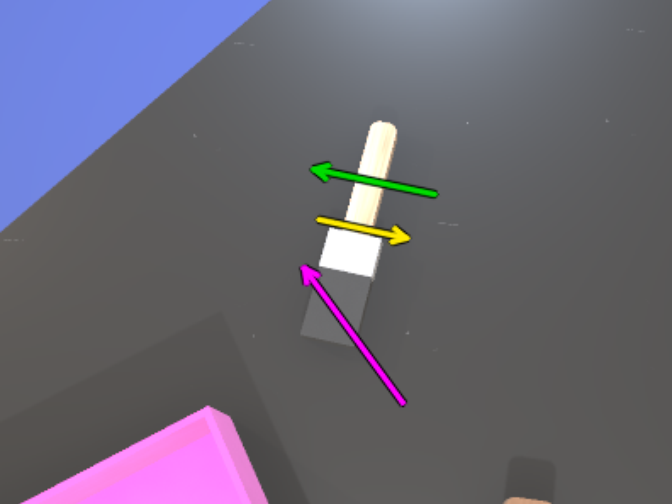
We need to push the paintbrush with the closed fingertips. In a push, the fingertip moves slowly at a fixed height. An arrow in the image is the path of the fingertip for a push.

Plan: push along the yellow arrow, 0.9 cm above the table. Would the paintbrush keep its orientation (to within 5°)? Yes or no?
No
